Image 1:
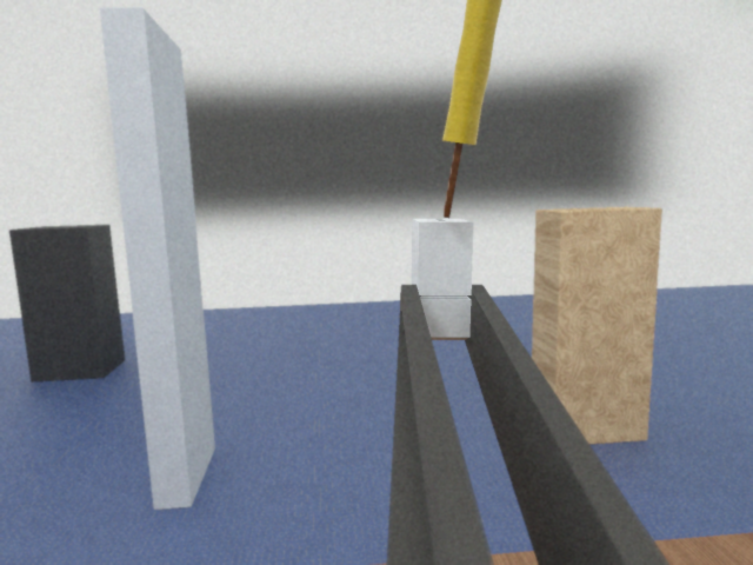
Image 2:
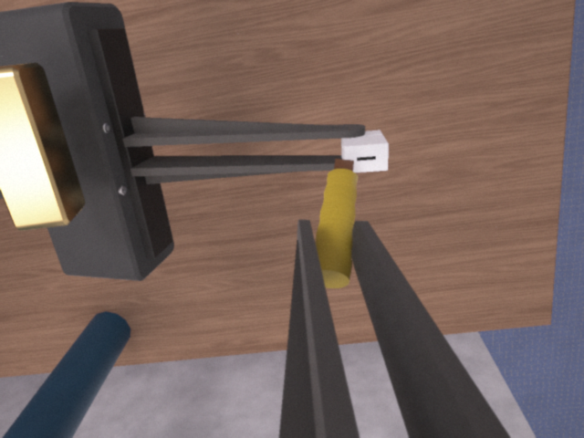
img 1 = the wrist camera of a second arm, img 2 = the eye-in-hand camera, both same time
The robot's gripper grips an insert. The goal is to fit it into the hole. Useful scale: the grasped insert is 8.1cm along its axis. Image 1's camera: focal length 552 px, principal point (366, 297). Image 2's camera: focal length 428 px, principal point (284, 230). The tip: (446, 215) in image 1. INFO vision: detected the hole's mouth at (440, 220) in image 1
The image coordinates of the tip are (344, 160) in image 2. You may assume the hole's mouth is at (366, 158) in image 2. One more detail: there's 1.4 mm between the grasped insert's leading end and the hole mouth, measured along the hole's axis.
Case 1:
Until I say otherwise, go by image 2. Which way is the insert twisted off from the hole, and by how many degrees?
Clockwise, 7°
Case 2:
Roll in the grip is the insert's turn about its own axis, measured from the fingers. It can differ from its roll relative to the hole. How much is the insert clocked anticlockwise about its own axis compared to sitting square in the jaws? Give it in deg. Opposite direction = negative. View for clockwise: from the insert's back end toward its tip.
+1
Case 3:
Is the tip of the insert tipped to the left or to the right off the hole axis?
Right
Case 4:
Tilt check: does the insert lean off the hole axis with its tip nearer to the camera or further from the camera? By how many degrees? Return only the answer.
Nearer, 6°
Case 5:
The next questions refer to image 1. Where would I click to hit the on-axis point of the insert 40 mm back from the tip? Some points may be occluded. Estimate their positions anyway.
(481, 16)
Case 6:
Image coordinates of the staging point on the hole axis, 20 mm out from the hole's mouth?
(442, 132)
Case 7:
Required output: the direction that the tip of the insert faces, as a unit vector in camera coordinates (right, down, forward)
[-0.13, 0.95, 0.29]
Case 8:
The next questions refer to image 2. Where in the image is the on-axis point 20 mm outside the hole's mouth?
(371, 172)
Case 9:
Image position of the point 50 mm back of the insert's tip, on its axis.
(336, 221)
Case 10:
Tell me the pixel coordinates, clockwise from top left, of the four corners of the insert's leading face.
(336, 158), (353, 160), (353, 162), (335, 161)
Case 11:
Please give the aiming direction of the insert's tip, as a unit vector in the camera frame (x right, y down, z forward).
[0.17, -0.55, 0.82]
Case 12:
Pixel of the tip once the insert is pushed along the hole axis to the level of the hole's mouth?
(344, 159)
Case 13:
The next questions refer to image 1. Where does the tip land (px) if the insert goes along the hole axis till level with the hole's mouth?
(446, 221)
